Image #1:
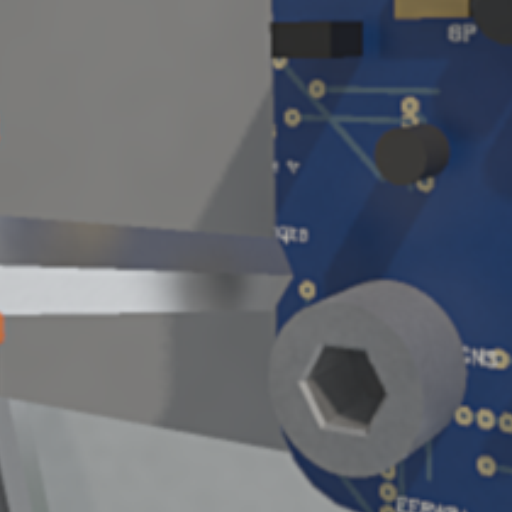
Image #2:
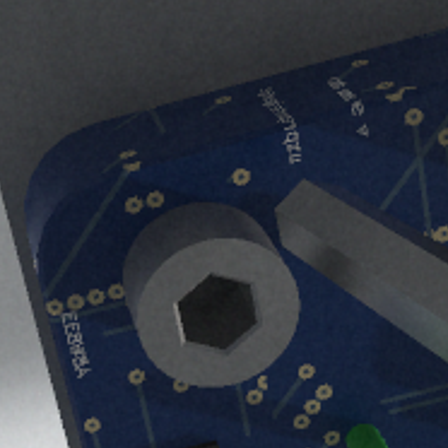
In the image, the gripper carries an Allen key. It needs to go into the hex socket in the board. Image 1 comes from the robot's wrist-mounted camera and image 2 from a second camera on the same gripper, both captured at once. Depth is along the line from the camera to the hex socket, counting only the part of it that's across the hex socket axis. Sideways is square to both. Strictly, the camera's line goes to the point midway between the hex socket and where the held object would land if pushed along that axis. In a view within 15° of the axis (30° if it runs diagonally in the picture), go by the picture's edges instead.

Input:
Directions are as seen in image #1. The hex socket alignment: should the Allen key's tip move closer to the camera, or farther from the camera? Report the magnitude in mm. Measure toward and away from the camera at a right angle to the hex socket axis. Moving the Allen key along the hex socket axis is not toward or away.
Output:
2.7 mm closer
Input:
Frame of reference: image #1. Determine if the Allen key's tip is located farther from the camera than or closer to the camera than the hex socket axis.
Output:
Farther
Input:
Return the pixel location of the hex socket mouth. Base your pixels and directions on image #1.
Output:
x=342, y=388
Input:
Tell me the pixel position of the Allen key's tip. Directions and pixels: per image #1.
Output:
x=260, y=272
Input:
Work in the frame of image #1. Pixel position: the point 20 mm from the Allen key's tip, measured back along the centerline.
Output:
x=131, y=268
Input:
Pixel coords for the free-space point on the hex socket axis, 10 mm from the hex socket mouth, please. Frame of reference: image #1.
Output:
x=287, y=420
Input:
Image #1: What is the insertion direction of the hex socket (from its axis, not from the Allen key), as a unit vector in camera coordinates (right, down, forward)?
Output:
[0.51, -0.01, 0.86]
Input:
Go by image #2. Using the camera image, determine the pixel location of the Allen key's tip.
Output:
x=308, y=214
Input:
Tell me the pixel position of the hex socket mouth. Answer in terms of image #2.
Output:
x=218, y=314
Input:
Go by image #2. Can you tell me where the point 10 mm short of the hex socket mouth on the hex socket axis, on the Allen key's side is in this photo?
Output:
x=239, y=358
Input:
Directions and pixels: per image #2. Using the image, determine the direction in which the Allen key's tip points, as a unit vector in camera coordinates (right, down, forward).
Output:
[-0.21, -0.38, 0.90]
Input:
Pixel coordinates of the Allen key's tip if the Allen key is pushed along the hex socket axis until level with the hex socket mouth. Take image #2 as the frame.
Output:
x=306, y=211
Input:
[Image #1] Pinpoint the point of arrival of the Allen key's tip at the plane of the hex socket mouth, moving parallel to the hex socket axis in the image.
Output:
x=264, y=271
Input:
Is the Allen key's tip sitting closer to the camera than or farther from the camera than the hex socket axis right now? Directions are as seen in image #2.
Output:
Closer
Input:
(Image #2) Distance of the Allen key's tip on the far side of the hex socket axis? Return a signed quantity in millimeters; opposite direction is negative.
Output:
-4.7
